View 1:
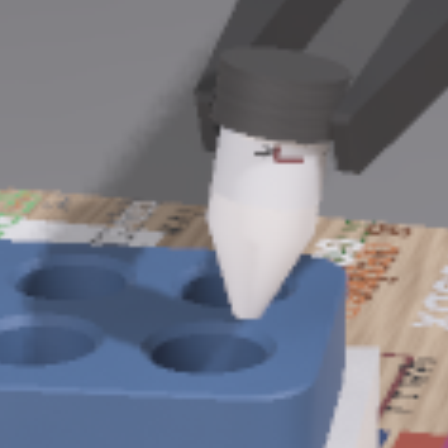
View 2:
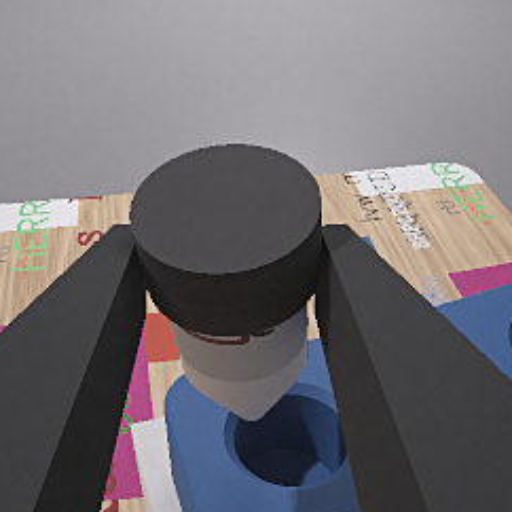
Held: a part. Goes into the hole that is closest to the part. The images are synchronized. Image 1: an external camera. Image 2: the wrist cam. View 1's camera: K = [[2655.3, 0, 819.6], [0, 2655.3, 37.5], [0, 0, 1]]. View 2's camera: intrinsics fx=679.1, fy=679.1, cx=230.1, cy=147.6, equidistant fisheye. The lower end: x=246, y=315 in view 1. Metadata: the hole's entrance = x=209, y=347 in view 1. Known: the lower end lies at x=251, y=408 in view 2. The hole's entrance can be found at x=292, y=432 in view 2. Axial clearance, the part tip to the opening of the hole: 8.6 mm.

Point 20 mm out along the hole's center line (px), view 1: x=210, y=258
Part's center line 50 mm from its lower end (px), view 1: x=282, y=86
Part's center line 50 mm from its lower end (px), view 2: x=227, y=227
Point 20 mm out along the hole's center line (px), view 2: x=298, y=371
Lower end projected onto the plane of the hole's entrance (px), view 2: x=251, y=433
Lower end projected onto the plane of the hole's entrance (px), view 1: x=246, y=353

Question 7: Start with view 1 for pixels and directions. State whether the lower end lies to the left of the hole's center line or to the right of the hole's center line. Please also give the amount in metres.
Right, 0.0076 m

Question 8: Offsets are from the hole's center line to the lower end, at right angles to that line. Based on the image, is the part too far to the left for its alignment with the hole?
No

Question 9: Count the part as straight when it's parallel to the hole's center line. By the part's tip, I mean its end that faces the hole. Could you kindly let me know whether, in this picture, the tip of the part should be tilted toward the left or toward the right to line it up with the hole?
The tip should be tilted toward the right.

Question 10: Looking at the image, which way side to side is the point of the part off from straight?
Left

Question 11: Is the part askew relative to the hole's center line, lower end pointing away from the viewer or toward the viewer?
Toward

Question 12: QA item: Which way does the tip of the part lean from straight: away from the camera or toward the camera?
The tip leans 4° toward the camera.

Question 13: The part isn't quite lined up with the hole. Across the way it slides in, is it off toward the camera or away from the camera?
toward

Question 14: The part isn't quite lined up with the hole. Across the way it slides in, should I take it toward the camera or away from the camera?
away
